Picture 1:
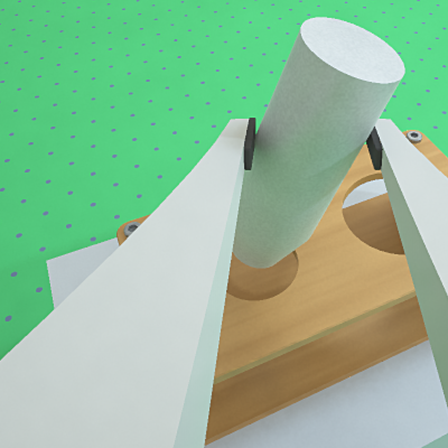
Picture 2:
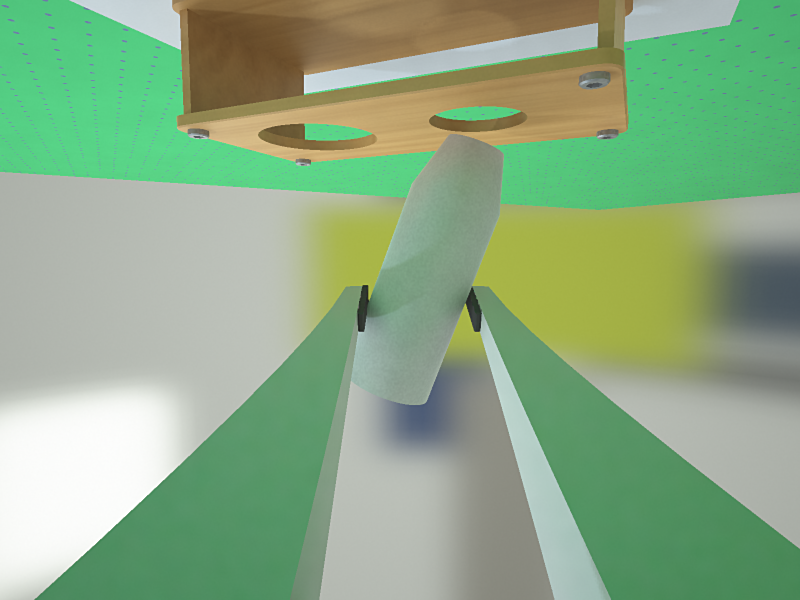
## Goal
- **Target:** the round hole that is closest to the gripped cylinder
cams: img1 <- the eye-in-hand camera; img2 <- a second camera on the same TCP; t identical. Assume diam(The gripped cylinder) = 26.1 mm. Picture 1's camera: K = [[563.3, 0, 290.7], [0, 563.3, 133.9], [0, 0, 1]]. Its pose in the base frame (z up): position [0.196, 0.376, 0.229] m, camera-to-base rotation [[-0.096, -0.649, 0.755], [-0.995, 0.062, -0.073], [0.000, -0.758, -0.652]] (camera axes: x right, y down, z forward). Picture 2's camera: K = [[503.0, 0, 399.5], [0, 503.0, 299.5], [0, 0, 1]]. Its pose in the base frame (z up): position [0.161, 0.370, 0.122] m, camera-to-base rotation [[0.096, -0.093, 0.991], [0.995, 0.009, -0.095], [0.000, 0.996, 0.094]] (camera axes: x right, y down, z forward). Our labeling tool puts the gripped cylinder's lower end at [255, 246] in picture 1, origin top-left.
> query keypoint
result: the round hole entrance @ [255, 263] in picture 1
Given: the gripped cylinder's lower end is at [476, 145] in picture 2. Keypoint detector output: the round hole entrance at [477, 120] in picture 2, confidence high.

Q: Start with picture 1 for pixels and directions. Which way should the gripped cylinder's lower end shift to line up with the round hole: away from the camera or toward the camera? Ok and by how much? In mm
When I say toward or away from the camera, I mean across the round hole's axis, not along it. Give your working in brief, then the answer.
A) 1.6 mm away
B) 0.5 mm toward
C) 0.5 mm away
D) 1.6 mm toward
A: Picture 1: tip at [255, 246], round hole at [255, 263]
Picture 2: tip at [476, 145], round hole at [477, 120]
Let g be the gap along the axis, d the offset away from picture 1's camera, and s the offset to the right in picture 1
s ≈ 0.2 mm
In picture 1 it looks 5.1 mm out along the axis: 0.6 g + 0.8 d = 5.1
In picture 2 it looks 6.6 mm out along the axis: 0.97 g + 0.24 d - 0.01 s = 6.6
Solving: g = 6.4 mm, d = 1.6 mm
Answer: D
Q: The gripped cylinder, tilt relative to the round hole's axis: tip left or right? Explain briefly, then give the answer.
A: Tip at [255, 246]
50 mm back along its center line: [317, 121]
If it were straight, that would be at [247, 118]
The difference has a component of 70.1 px right
At about 4.01 px/mm, that's 70.1 / 4.01 = 17.5 mm
Its back end leans asin(17.5 / 50) = 20° that way, so its tip points left
Answer: left
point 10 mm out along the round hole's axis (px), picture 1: [254, 243]
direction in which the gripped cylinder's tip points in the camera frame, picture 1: [-0.35, 0.74, 0.57]
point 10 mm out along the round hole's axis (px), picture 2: [476, 158]
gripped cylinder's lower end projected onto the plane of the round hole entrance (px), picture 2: [476, 122]
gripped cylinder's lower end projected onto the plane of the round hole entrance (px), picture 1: [256, 258]
